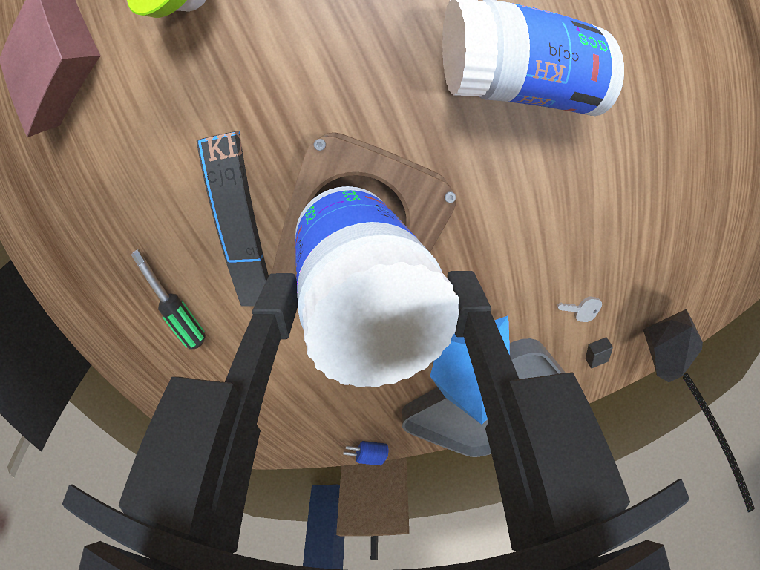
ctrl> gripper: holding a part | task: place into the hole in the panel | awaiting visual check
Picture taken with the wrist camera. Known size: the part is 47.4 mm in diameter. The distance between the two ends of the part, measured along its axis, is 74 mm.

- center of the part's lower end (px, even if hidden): [344, 233]
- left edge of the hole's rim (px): [307, 214]
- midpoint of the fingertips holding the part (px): [371, 286]
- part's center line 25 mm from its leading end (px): [354, 256]
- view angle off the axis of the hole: 24°
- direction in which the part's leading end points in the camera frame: [-0.25, -0.52, 0.82]
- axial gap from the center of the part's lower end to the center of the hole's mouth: 10.3 mm
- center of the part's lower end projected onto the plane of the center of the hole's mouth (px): [346, 224]
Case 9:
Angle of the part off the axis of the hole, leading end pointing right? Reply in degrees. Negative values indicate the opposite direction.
-14
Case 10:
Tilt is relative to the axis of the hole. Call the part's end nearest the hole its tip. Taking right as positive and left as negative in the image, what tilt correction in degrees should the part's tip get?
14°
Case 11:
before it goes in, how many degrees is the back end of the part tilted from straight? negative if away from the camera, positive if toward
+6°
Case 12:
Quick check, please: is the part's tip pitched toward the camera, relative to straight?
No
